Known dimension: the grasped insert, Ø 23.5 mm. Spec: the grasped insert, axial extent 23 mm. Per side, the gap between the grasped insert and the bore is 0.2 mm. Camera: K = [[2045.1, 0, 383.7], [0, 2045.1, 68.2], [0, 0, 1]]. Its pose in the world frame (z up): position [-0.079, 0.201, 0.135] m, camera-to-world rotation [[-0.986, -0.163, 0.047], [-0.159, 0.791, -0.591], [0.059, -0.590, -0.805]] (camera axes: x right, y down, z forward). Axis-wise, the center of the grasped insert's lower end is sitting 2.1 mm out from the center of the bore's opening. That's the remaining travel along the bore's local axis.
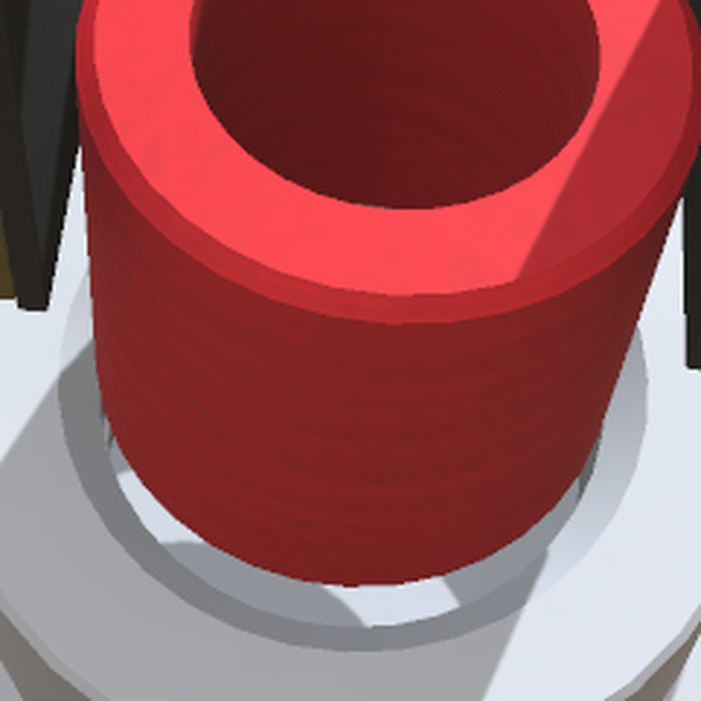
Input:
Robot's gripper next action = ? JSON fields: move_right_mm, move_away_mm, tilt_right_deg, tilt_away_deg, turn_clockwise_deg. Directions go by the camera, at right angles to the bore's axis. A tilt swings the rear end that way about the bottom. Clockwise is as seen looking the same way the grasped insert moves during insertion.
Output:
{"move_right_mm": 0.1, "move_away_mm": 0.0, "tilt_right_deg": -1, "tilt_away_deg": -1, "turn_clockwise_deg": 0}
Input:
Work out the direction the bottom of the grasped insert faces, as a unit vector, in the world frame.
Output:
[0.02, 0.02, -1.00]
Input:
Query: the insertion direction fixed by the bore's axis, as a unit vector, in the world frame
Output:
[0.00, 0.00, -1.00]
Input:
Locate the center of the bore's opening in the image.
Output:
(355, 365)
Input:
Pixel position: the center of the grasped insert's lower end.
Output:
(354, 343)
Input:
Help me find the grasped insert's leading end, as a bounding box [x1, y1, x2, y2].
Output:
[96, 133, 608, 586]
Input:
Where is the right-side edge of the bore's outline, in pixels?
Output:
(609, 390)
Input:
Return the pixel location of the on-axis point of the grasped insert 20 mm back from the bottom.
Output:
(390, 81)
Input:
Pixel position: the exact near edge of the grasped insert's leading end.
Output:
(330, 585)
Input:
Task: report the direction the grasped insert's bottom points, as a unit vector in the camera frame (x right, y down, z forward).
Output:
[-0.08, 0.60, 0.79]
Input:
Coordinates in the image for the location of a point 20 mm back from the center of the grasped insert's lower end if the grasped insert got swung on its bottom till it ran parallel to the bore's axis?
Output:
(379, 88)
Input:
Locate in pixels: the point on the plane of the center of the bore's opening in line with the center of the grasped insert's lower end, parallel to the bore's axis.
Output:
(352, 365)
